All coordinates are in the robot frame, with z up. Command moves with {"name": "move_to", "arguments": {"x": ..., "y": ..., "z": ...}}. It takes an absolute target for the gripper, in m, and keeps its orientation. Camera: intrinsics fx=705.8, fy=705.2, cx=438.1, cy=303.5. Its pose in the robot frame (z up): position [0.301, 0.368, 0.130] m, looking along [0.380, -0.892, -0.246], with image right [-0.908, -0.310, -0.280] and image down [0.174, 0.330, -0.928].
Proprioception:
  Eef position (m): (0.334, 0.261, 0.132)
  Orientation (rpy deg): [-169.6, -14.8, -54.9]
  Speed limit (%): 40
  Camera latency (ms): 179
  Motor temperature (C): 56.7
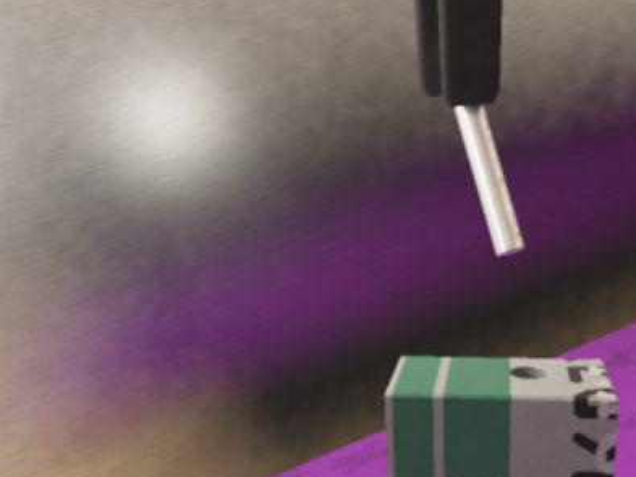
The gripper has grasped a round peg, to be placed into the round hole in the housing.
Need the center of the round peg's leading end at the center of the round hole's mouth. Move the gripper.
{"name": "move_to", "arguments": {"x": 0.336, "y": 0.261, "z": 0.113}}
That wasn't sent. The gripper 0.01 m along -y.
{"name": "move_to", "arguments": {"x": 0.334, "y": 0.251, "z": 0.132}}
